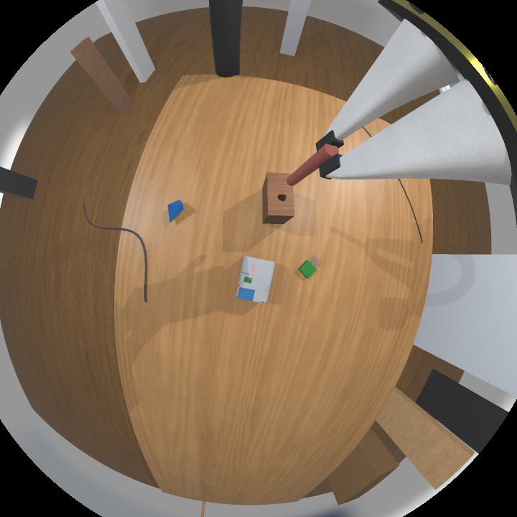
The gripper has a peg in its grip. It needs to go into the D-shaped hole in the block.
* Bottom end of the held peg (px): [291, 181]
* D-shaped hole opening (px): [282, 196]
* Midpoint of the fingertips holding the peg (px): [322, 160]
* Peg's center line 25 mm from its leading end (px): [303, 171]
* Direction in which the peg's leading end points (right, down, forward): [-0.13, -0.12, 0.98]
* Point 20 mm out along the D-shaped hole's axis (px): [286, 190]
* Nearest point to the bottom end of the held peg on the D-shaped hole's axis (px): [291, 183]
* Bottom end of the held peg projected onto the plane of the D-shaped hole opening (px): [282, 195]
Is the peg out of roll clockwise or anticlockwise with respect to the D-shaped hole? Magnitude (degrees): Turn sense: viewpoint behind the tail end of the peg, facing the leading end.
Hard to tell from this view: probably between 7 degrees clockwise and 23 degrees anticlockwise. A closer look or another angle would help.
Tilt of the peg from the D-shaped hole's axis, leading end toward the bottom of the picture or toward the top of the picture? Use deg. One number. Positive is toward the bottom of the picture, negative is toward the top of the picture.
-6
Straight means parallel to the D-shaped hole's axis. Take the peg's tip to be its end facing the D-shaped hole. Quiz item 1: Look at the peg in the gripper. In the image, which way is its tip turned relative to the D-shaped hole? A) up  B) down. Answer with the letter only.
A
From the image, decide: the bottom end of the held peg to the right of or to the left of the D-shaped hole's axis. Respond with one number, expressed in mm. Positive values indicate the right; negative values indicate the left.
0
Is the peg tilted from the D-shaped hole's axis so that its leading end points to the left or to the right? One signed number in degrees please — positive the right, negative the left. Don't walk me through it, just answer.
-4
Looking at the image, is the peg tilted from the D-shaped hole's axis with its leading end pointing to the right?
No
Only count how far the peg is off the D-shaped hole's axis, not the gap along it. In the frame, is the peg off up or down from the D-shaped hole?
up
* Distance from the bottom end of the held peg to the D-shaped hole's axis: 2 mm
